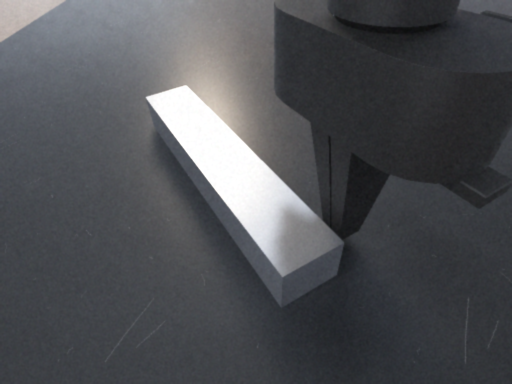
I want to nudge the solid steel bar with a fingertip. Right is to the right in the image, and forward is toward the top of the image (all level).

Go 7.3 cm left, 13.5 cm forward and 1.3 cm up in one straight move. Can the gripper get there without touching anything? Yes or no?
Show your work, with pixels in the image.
Path of the gripper's tip: [340, 231] to [231, 106]
Height above the table: 0.7 cm to 1.9 cm
Nothing is in the way.
Answer: Yes
